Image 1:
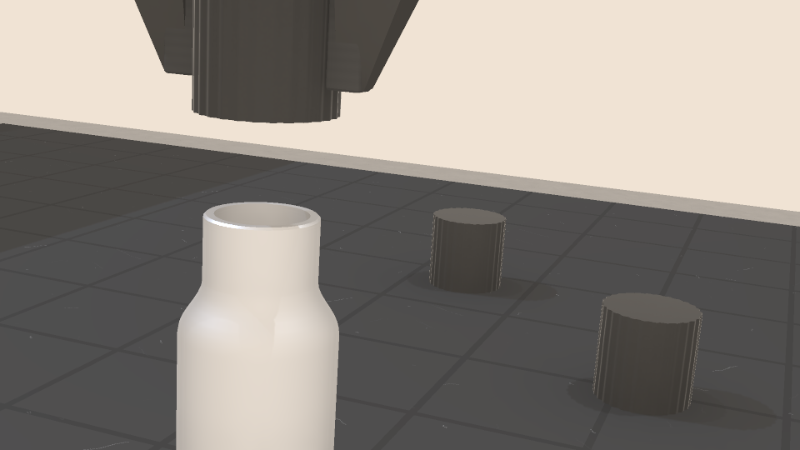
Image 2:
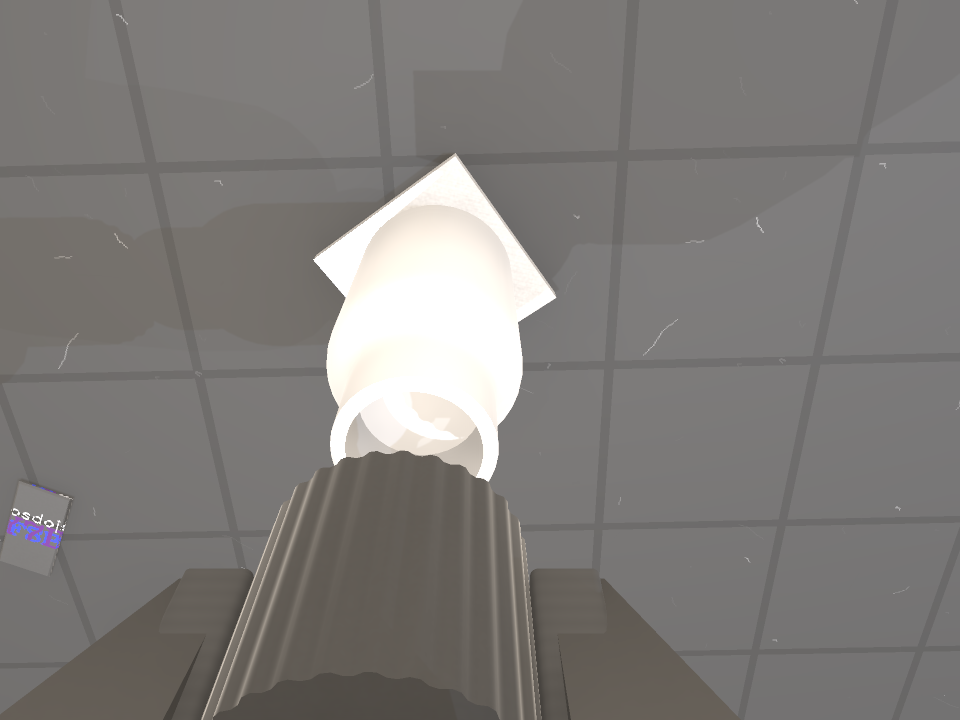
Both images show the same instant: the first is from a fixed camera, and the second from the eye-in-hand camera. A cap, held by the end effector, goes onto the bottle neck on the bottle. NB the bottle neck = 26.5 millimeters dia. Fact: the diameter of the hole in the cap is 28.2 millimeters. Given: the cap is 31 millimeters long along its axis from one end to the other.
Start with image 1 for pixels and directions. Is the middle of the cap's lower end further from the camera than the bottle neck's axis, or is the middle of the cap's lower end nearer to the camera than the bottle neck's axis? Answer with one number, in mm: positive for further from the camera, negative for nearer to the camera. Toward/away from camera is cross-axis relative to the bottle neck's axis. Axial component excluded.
0.0
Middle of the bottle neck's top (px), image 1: (262, 214)
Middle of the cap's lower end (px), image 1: (266, 112)
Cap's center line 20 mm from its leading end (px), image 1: (269, 20)
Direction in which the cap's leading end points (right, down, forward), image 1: [-0.06, 0.97, 0.24]
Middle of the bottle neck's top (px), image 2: (414, 451)
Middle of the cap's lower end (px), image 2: (399, 556)
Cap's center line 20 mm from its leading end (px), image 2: (381, 689)
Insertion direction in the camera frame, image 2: [0.00, -0.46, 0.89]
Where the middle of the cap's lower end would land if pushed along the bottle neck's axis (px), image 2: (412, 452)
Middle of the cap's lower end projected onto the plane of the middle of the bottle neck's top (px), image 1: (263, 214)

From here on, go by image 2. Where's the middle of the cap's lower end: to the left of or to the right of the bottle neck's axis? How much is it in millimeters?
Left, 0.2 mm
